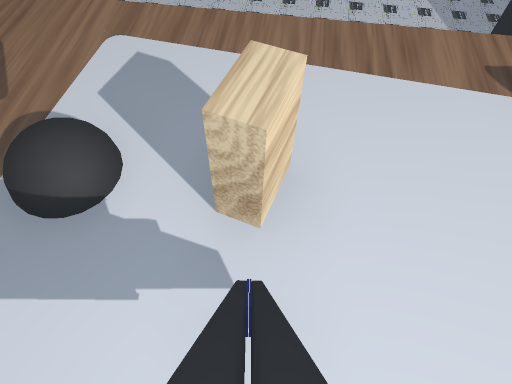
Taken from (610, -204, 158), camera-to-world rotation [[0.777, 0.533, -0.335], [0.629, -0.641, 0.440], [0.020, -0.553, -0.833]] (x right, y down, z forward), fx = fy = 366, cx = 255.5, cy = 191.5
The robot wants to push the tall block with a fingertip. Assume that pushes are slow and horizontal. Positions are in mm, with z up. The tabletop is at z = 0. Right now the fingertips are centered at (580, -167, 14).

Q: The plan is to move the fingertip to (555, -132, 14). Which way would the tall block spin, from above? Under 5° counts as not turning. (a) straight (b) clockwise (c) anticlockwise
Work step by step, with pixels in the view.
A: The push goes from (248, 292) to (254, 202).
In the view, it goes mostly up.
The center of mass is at (256, 143). Projected to the push's height, it's at (255, 171).
The push's line passes through the center of mass.
Pushing up, through the center of mass, slides it with almost no turn.
Answer: a
